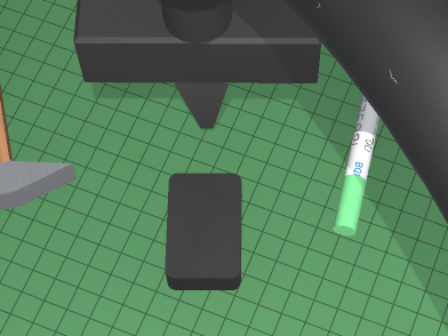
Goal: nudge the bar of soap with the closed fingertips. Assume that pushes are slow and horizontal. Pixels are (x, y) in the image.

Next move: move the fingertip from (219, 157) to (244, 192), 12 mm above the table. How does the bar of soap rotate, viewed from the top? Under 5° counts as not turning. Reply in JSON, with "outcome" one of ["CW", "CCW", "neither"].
{"outcome": "CW"}
